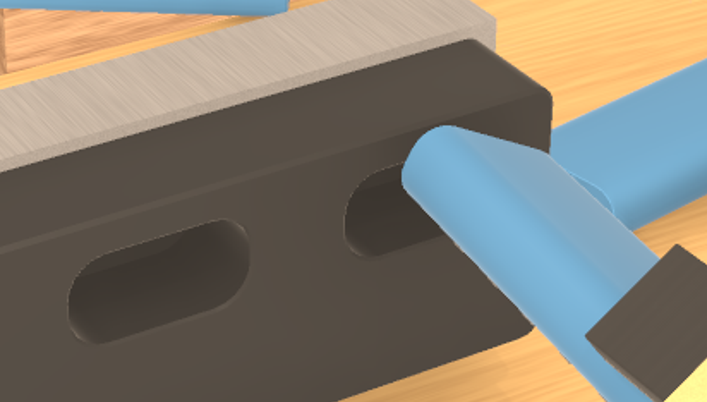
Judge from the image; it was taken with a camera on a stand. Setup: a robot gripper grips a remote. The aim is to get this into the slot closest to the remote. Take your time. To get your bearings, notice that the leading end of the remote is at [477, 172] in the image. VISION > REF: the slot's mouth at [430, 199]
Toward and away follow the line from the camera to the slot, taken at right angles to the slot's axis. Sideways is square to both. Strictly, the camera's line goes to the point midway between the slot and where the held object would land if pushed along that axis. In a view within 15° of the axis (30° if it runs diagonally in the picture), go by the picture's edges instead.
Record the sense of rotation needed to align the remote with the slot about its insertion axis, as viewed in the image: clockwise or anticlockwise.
anticlockwise
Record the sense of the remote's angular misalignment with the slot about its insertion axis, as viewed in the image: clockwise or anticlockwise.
clockwise
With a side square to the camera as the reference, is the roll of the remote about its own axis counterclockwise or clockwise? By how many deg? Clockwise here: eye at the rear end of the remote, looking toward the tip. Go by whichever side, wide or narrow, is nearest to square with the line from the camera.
23 degrees counterclockwise
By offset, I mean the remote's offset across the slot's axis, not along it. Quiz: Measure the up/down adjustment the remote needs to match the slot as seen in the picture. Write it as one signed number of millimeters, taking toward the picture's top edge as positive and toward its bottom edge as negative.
-10 mm
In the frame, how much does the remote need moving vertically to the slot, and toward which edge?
10 mm, toward the bottom edge
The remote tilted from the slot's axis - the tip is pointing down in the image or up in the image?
Up
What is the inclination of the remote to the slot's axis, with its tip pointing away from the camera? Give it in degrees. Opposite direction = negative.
+2
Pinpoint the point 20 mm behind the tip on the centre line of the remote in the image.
[533, 227]
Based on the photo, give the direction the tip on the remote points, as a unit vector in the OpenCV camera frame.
[-0.36, -0.44, 0.82]
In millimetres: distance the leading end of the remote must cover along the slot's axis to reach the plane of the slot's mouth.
10 mm
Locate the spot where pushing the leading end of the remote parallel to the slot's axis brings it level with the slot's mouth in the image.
[447, 149]
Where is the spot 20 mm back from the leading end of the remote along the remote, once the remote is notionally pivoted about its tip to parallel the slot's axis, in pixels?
[542, 222]
